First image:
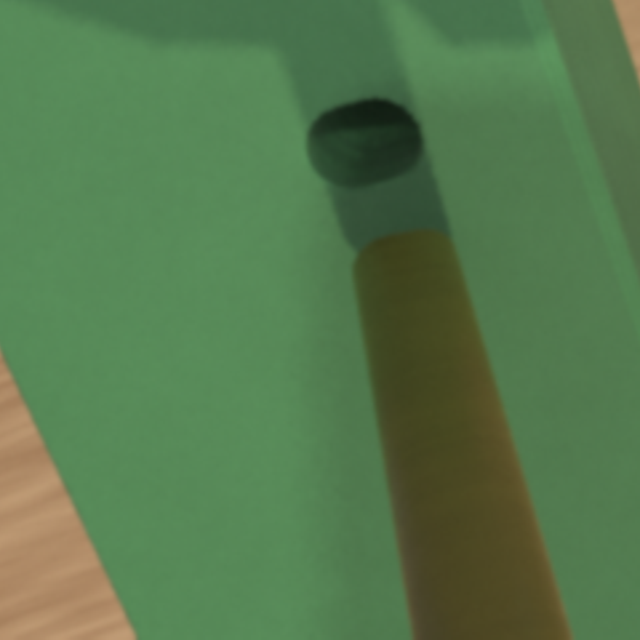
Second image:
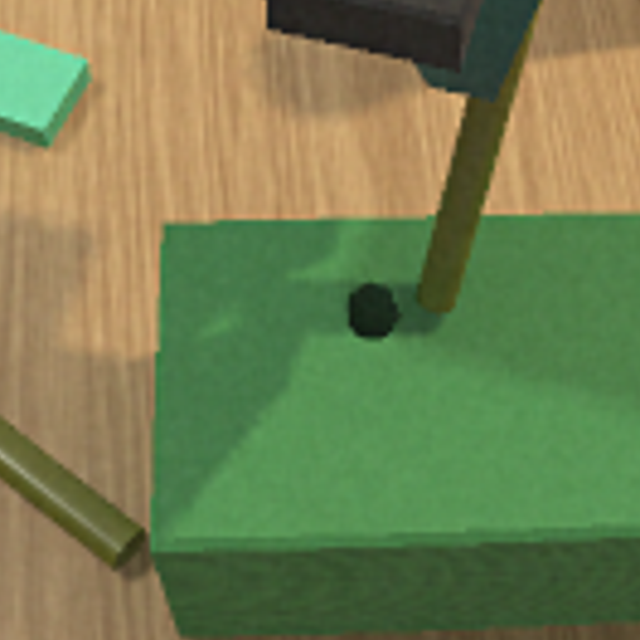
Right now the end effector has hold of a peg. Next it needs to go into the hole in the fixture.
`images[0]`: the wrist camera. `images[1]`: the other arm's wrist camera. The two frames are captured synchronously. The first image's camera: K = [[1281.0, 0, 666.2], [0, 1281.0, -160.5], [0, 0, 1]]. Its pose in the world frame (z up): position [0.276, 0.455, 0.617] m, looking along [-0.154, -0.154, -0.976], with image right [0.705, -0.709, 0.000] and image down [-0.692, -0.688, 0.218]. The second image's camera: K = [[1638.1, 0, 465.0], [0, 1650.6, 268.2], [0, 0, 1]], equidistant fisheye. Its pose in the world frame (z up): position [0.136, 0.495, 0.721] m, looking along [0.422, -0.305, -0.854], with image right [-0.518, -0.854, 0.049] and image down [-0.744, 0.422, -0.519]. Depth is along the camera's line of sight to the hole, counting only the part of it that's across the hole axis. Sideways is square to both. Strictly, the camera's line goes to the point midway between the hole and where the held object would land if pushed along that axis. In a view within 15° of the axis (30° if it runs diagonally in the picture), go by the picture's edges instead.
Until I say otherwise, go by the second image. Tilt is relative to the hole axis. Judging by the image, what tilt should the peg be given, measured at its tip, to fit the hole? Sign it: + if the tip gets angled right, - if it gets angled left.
9°

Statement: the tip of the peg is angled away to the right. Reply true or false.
false

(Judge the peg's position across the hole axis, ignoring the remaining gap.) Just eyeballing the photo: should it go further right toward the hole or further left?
It should go further left.

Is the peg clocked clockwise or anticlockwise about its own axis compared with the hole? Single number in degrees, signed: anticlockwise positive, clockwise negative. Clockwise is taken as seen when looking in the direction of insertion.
-17

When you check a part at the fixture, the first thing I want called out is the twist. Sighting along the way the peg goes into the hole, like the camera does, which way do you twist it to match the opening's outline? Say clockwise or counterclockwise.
counterclockwise

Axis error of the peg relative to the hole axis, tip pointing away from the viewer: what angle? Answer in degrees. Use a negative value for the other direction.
-17

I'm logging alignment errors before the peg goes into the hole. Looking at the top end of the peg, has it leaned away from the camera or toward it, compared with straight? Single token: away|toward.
away

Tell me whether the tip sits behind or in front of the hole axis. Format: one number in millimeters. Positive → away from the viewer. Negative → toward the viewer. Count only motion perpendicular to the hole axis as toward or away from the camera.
1

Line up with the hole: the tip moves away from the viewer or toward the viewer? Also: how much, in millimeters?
1 mm toward

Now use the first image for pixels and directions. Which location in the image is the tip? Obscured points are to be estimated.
(405, 265)

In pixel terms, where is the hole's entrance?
(362, 145)

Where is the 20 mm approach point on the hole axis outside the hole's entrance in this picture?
(282, 302)

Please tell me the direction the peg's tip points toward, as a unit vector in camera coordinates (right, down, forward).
[-0.32, -0.29, 0.90]

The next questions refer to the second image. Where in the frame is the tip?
(437, 294)

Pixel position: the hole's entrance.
(372, 311)

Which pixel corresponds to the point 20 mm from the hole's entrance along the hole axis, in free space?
(372, 229)

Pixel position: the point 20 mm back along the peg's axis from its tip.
(469, 177)

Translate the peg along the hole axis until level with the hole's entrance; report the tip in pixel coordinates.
(436, 304)

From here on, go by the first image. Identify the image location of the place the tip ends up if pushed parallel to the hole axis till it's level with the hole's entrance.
(412, 244)
